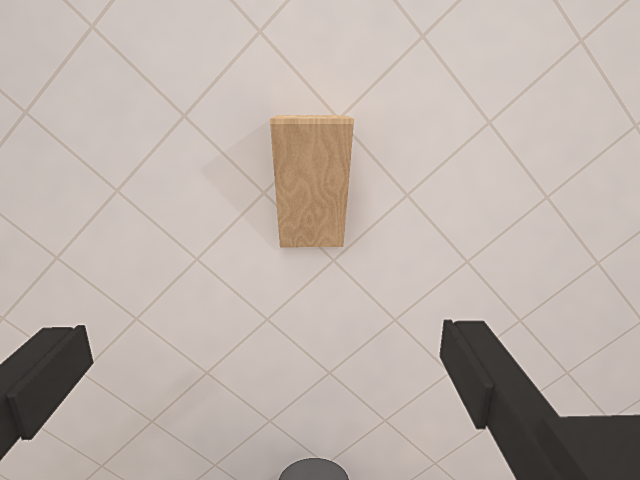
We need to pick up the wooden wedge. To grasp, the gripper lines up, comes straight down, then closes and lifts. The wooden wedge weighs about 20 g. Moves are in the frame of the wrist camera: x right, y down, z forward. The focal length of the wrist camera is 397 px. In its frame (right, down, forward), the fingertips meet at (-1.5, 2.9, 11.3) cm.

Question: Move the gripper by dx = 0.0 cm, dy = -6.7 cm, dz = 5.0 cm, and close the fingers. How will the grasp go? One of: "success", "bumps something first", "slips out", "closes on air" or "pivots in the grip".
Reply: success

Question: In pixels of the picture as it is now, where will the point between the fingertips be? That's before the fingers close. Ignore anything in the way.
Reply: (282, 145)

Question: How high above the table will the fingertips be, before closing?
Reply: 1.7 cm

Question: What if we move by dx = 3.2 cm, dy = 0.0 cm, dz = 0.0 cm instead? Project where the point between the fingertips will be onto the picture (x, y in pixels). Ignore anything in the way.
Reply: (381, 340)
